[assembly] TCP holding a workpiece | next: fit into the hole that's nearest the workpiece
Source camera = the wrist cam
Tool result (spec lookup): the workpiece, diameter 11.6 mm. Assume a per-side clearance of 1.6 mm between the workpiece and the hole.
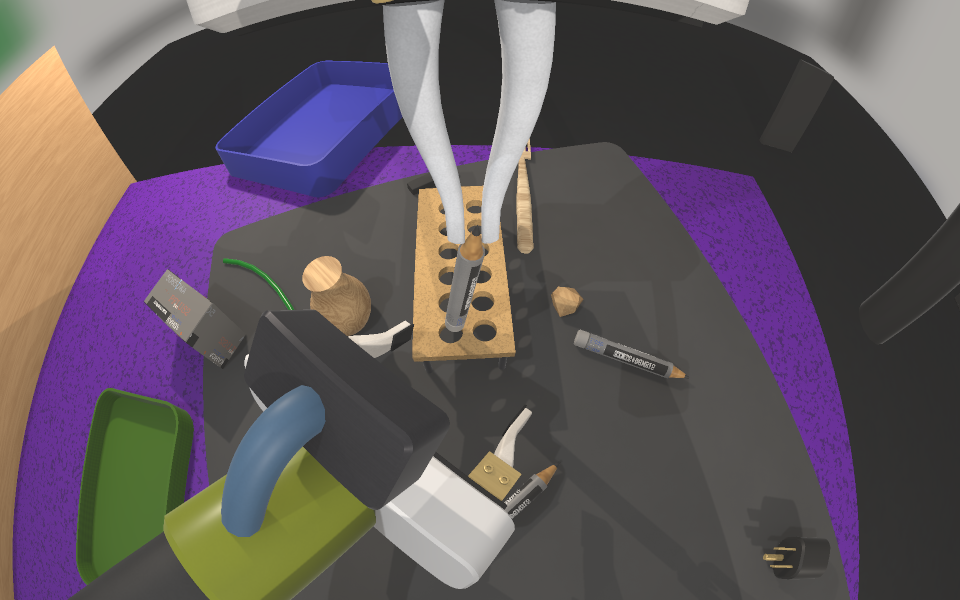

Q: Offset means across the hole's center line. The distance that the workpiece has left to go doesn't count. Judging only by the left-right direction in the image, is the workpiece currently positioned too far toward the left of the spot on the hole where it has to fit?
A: No
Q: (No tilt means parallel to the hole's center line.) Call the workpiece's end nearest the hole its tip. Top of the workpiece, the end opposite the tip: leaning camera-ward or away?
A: Camera-ward
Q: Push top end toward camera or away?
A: away
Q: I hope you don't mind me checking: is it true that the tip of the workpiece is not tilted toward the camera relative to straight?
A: Yes
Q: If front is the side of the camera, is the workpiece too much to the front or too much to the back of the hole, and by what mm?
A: Too much to the back, 2 mm.
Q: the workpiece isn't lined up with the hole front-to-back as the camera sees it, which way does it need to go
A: forward, toward the camera
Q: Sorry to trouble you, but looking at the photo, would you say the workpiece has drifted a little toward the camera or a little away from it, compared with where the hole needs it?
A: away
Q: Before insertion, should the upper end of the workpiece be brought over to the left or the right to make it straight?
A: left
